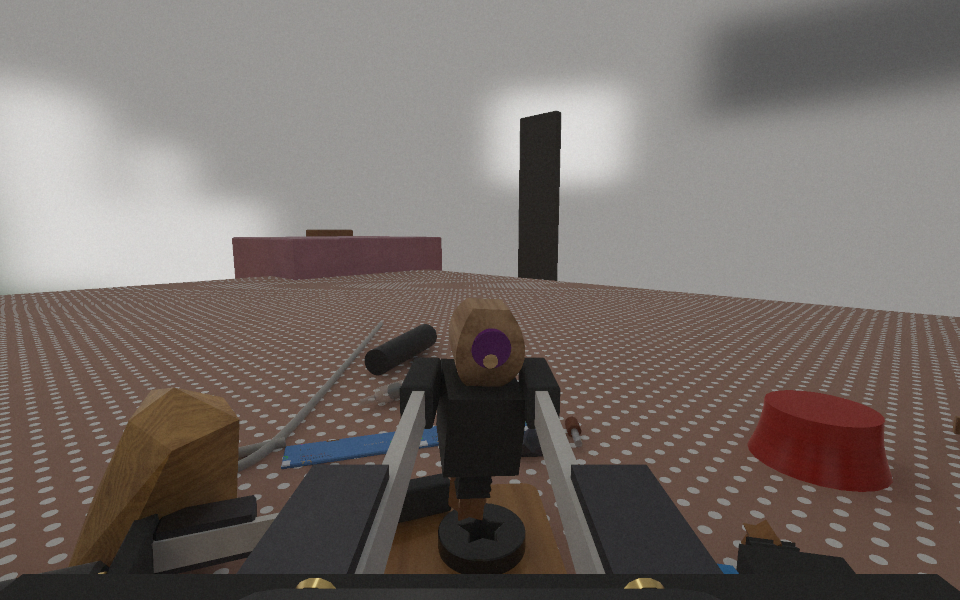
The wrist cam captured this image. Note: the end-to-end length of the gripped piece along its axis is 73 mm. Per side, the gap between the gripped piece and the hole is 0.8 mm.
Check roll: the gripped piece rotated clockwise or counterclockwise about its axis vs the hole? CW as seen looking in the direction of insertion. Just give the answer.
Counterclockwise
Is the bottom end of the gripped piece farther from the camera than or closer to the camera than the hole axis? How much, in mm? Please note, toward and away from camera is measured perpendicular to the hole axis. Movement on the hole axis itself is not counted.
Closer, 6.1 mm
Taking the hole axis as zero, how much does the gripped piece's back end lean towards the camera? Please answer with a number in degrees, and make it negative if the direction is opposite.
6
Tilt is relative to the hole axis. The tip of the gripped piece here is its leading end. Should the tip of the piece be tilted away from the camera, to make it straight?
No
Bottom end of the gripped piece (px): x=468, y=509
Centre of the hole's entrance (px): x=481, y=528
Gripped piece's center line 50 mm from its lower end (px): x=481, y=374
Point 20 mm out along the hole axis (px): x=481, y=477
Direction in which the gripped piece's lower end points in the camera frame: [-0.09, 0.96, 0.25]
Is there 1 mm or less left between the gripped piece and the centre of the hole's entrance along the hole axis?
No
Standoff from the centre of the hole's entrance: 11.6 mm
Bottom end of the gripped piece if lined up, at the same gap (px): x=481, y=498
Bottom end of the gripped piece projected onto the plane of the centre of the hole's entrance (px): x=468, y=540
